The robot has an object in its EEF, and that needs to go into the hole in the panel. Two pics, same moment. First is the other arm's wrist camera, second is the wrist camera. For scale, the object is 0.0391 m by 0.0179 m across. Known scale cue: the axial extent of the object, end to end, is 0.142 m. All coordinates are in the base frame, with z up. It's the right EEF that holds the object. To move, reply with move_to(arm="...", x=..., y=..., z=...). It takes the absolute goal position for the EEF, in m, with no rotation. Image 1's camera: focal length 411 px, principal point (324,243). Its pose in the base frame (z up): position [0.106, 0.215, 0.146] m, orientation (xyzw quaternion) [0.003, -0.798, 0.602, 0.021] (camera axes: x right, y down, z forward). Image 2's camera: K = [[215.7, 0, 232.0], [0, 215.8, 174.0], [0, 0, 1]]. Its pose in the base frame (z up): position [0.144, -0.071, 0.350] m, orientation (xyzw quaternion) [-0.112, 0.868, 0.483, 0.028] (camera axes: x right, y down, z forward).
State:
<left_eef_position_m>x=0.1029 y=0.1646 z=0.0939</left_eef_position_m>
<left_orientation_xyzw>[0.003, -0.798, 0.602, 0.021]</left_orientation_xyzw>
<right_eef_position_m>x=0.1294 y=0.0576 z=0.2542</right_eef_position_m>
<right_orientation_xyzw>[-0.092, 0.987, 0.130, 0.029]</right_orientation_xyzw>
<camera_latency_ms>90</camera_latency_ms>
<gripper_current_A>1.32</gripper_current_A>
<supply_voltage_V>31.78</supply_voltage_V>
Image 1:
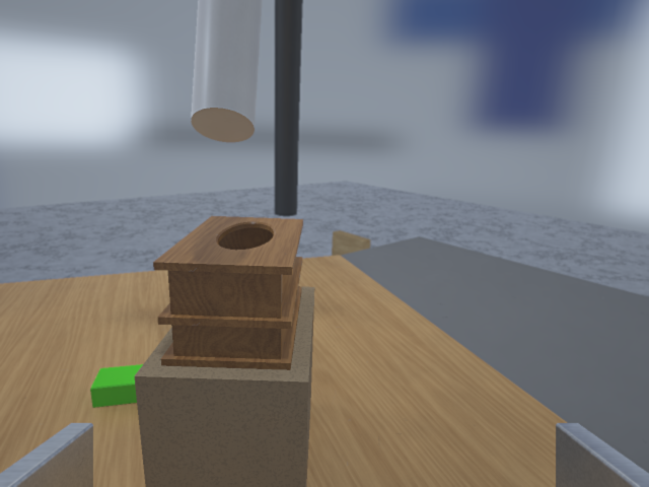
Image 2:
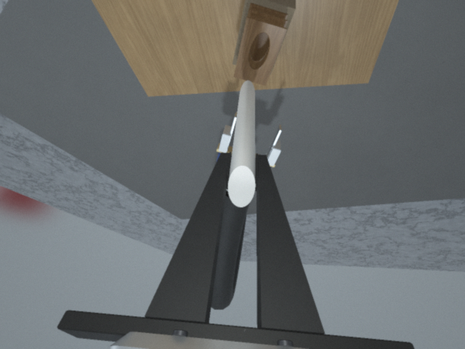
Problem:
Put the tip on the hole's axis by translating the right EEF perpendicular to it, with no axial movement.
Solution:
move_to(arm="right", x=0.1280, y=0.0267, z=0.2542)
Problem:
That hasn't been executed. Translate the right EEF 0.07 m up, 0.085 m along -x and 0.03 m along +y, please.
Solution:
move_to(arm="right", x=0.0444, y=0.0876, z=0.3242)
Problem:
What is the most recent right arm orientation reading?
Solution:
[-0.092, 0.987, 0.130, 0.029]
